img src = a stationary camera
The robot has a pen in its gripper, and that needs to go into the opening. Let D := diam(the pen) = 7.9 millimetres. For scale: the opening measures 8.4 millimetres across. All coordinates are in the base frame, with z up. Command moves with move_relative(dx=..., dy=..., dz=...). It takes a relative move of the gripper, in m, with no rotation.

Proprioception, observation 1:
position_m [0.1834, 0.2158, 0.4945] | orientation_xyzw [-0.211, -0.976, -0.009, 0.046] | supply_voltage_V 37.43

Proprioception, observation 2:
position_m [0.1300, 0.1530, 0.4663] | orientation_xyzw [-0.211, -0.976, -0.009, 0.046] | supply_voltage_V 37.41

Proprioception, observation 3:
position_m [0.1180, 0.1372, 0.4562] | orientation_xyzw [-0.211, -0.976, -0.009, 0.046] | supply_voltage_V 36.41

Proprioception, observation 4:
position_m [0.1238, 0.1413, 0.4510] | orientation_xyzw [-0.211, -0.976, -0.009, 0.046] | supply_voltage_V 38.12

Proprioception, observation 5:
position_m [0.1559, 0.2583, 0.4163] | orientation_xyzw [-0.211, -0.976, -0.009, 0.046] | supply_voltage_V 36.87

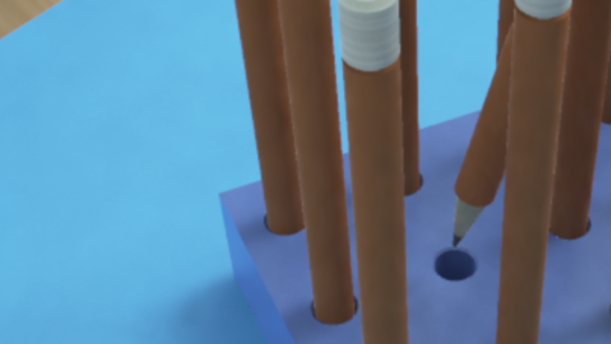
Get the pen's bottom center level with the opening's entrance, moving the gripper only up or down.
move_relative(dx=0.0000, dy=0.0000, dz=-0.0094)
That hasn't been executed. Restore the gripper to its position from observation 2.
move_relative(dx=-0.0259, dy=-0.1053, dz=0.0500)
